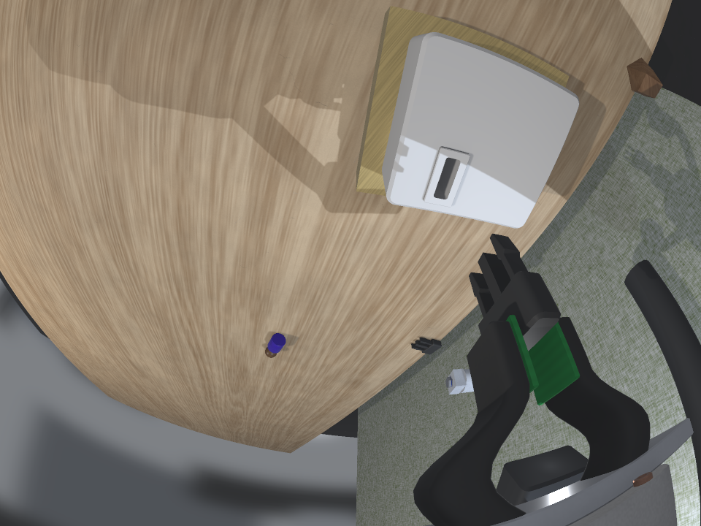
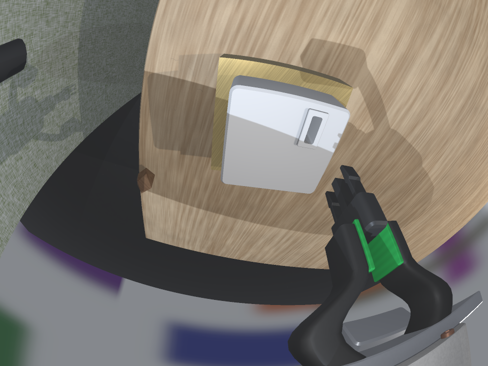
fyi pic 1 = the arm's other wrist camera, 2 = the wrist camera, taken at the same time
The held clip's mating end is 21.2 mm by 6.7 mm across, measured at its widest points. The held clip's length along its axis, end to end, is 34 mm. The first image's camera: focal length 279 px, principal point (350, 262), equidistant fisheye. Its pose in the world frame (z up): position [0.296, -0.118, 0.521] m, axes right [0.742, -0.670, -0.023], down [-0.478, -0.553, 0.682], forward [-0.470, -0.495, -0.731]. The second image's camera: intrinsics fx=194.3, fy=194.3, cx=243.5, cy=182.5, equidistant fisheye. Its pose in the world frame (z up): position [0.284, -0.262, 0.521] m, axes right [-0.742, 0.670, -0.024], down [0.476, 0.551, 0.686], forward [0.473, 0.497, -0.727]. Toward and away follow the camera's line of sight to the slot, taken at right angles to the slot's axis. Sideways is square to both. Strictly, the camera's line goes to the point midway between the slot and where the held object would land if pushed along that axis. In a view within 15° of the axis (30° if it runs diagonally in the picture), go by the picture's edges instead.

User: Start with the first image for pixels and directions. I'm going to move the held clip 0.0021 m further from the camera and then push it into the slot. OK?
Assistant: Not yet. That move goes the wrong way. Move the held clip 0.0021 m nearer to the camera. Then guide it straight in.

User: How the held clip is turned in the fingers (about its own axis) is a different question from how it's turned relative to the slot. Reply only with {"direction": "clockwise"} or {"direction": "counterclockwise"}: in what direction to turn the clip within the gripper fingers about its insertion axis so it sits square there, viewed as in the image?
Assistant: {"direction": "counterclockwise"}

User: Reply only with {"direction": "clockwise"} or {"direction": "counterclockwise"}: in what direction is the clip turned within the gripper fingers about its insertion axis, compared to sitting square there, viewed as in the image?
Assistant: {"direction": "clockwise"}
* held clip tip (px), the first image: (488, 257)
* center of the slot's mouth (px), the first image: (446, 179)
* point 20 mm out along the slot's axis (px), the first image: (459, 200)
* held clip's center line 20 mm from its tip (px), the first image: (508, 304)
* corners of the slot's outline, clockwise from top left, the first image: (446, 156), (461, 160), (446, 200), (432, 197)
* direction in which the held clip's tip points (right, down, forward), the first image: [0.02, -0.68, 0.73]
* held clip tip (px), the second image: (338, 181)
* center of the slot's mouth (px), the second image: (313, 130)
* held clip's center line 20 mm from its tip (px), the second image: (352, 213)
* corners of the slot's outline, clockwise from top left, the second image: (313, 115), (323, 118), (312, 144), (303, 142)
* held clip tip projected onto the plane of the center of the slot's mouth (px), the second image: (311, 128)
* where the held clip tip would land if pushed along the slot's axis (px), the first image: (448, 182)

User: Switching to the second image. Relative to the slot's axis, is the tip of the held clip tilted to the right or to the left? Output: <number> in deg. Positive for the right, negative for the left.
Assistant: 0
